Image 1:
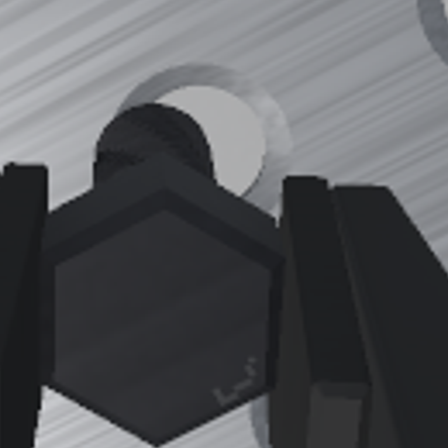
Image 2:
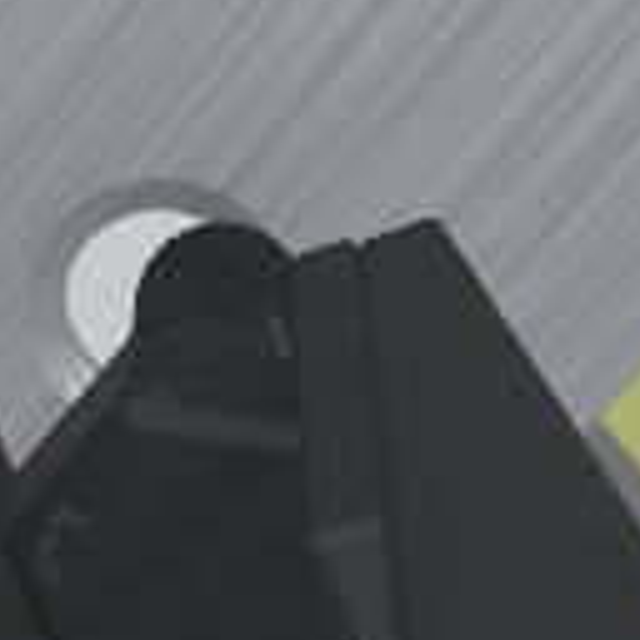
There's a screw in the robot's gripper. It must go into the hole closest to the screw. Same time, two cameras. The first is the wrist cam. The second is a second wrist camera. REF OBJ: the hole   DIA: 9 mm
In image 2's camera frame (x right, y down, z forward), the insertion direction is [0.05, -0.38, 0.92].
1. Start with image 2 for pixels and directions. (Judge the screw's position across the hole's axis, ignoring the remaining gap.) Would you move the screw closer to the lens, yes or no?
No
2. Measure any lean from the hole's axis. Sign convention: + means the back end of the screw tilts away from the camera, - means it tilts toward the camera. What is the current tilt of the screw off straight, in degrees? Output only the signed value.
+2
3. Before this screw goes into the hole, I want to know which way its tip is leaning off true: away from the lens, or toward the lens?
Toward the lens
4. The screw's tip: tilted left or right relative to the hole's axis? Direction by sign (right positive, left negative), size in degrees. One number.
1
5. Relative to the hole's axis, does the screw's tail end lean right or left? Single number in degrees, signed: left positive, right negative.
1
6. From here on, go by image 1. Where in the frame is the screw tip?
(152,158)
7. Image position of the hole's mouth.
(198,155)
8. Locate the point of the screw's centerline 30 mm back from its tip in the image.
(160,317)
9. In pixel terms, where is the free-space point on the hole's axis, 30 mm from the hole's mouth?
(199,317)
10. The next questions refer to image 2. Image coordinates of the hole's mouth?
(160,309)
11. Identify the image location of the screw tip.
(223,300)
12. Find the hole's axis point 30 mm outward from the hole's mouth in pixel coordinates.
(138,554)
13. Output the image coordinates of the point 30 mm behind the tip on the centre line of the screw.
(195,565)
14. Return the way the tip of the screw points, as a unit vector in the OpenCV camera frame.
[0.08, -0.41, 0.91]
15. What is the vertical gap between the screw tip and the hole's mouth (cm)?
0.17 cm
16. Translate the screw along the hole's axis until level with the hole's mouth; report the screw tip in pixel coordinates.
(223,289)
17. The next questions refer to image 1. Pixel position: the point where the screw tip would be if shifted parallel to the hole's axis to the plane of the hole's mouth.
(153,151)
